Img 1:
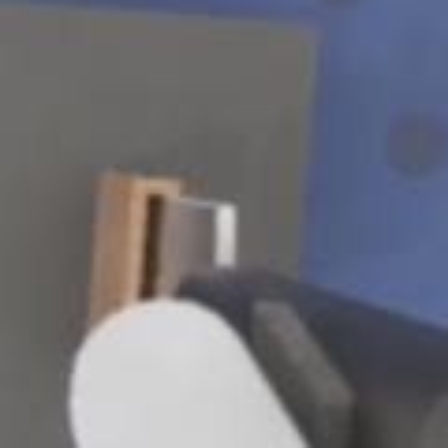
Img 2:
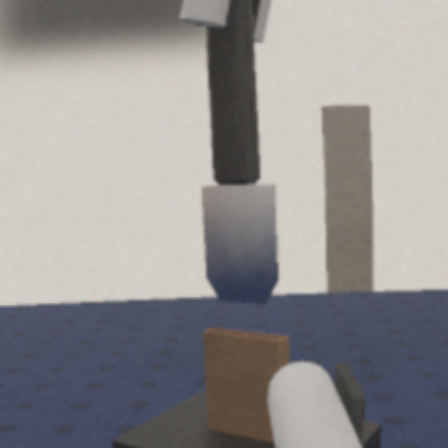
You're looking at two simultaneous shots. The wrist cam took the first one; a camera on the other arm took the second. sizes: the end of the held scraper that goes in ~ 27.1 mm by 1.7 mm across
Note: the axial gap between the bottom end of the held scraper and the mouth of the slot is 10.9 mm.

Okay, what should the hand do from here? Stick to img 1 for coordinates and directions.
Turn the held scraper 4° clockwise, as seen from its tail end. Then slide it straight in.
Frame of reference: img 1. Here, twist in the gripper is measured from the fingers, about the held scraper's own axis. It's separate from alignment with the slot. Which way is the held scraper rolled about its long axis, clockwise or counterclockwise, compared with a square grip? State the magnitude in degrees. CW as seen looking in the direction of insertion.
0°
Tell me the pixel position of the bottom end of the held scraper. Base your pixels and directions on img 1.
(163, 303)
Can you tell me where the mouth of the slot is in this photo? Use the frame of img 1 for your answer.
(147, 298)
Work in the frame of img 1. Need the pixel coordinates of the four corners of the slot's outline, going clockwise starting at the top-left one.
(146, 192), (166, 193), (148, 403), (129, 401)
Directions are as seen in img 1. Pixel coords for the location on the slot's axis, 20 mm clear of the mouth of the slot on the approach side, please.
(172, 312)
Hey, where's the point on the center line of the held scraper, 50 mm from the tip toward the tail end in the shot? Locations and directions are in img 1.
(244, 350)
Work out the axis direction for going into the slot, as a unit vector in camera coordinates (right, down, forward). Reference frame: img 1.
[0.03, -0.04, 1.00]
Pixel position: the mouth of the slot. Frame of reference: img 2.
(244, 333)
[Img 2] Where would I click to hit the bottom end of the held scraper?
(242, 302)
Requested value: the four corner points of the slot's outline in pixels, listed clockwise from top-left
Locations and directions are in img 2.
(208, 330), (212, 328), (281, 336), (278, 338)
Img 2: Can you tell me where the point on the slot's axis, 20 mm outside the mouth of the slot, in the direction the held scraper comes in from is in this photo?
(241, 276)
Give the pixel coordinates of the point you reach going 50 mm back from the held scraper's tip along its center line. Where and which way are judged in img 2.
(235, 156)
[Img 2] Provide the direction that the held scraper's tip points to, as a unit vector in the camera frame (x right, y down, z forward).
[0.05, 0.97, 0.25]
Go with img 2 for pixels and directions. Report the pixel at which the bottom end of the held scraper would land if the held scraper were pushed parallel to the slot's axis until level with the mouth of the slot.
(243, 333)
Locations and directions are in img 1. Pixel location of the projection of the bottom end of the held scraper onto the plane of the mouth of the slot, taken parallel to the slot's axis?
(150, 295)
